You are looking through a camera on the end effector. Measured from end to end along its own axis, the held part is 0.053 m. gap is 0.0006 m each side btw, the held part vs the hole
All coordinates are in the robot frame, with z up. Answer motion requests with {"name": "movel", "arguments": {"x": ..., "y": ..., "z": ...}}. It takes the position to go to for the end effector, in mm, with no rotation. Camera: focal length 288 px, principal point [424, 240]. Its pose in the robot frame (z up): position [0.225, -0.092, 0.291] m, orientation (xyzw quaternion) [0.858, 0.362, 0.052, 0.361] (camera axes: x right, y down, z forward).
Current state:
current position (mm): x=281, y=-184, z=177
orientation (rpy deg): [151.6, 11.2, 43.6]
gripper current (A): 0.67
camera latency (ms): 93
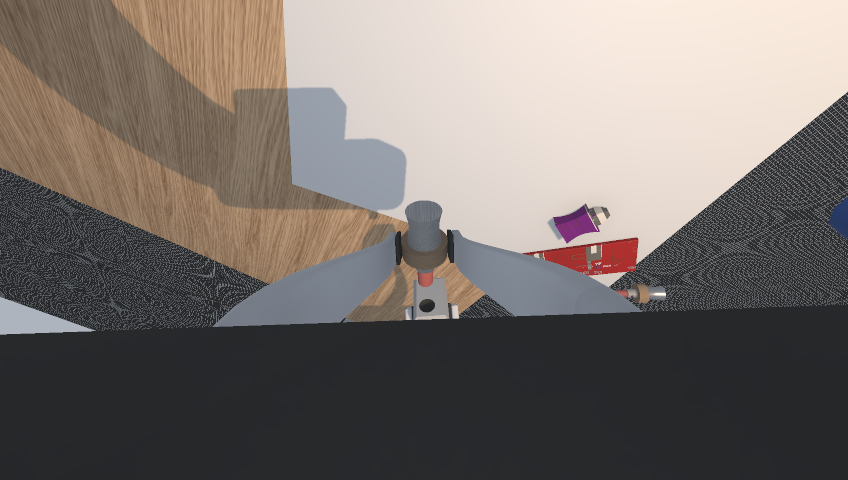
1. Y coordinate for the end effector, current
-184
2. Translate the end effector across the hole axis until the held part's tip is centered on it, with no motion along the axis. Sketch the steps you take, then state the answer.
Now at x=281, y=-184, z=177
Move by x=0, y=0, z=6
x: 281 + 0 = 281
y: -184 + 0 = -184
z: 177 + 6 = 183
=> {"name": "movel", "arguments": {"x": 281, "y": -184, "z": 183}}
